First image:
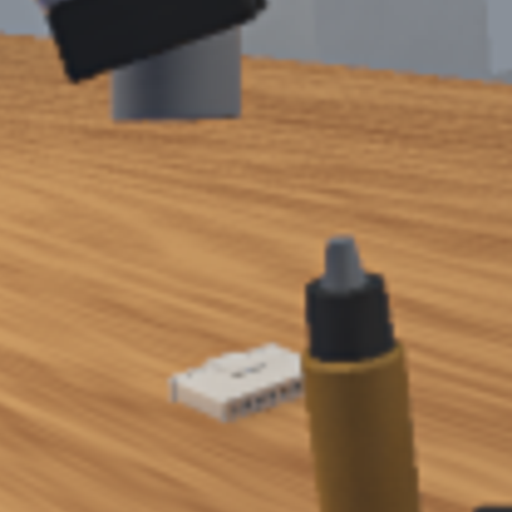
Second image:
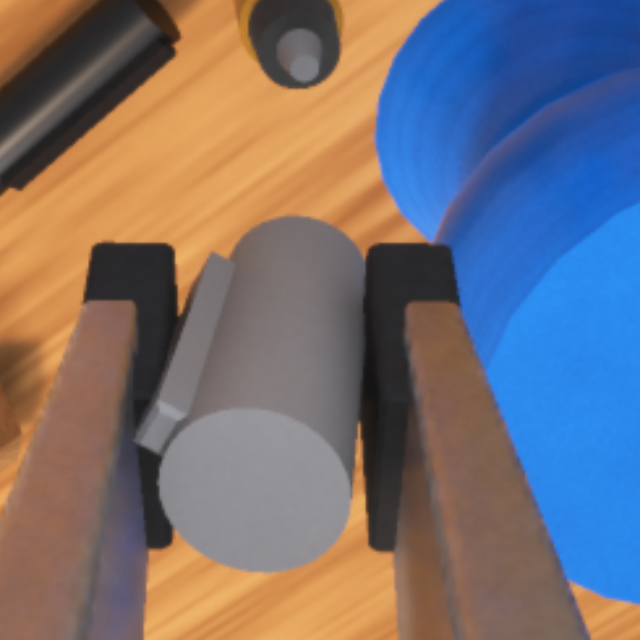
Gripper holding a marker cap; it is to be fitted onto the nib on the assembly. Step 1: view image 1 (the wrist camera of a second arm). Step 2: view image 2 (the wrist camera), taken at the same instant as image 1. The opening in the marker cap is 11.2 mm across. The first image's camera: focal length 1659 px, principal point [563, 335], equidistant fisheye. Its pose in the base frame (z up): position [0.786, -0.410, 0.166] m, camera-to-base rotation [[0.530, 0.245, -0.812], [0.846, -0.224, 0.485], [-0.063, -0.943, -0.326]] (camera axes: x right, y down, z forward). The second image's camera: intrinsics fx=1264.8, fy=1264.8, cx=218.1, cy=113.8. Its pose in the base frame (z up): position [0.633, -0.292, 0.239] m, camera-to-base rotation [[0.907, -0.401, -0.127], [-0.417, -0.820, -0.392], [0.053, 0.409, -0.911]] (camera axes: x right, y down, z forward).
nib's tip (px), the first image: [340, 239]
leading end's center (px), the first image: [176, 120]
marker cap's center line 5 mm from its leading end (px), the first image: [175, 73]
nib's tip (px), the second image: [304, 68]
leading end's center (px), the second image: [297, 280]
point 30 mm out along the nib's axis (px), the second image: [347, 209]
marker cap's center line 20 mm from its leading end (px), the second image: [274, 391]
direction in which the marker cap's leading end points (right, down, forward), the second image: [0.15, -0.33, 0.93]
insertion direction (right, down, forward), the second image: [-0.05, -0.41, 0.91]
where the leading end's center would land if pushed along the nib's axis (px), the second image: [283, 209]
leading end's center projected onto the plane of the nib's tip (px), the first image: [192, 250]

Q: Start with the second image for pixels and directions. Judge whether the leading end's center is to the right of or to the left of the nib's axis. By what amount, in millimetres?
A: left, 5.8 mm

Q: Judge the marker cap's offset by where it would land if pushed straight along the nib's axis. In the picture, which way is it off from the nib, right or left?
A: left

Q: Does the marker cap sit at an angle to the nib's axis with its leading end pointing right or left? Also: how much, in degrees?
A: right, 10°

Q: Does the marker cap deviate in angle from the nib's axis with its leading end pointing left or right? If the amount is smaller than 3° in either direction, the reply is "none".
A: right

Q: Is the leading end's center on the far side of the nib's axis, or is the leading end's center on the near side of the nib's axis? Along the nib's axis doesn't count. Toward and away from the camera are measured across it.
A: far side

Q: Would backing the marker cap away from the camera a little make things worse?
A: Yes

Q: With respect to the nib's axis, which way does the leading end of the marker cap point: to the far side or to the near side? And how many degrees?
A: far side, 7°

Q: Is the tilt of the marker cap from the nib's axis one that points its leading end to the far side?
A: yes
